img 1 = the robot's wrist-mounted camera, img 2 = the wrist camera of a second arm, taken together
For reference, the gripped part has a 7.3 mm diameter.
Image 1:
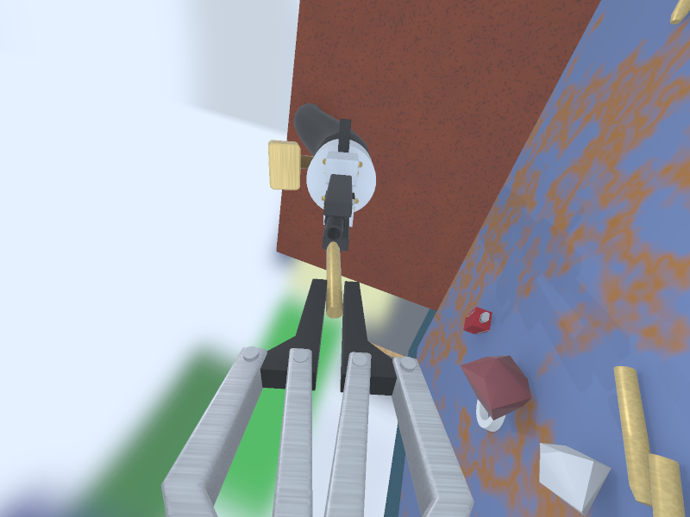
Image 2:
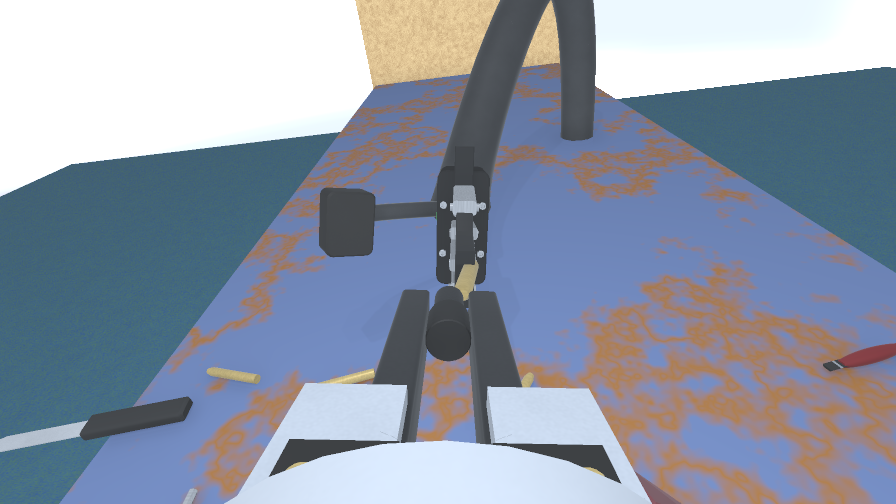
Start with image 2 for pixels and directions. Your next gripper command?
Swing the gripped part's rear end 6.6° left and 4.5° closer to the camera, pivoting on its leading end. Move the gripped part 4.8 mm left. Then guide it straight in.

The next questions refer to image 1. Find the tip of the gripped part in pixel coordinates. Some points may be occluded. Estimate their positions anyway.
[333, 245]

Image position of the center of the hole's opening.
[333, 233]

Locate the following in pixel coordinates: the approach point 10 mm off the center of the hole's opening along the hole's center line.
[332, 241]

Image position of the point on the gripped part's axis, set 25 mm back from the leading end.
[333, 273]

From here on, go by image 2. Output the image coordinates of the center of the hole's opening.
[449, 299]

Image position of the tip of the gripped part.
[461, 295]

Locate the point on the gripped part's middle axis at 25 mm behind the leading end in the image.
[467, 278]

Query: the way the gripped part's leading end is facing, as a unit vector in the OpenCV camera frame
[-0.12, 0.19, -0.98]

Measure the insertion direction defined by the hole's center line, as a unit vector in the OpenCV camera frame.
[0.00, 0.26, -0.97]

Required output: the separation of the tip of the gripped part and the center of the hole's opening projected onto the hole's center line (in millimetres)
5.0

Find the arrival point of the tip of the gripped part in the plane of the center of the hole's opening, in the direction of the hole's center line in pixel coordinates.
[462, 299]

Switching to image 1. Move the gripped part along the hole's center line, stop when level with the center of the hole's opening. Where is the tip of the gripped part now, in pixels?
[333, 241]

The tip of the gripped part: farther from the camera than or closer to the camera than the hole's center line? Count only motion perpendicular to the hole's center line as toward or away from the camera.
Farther
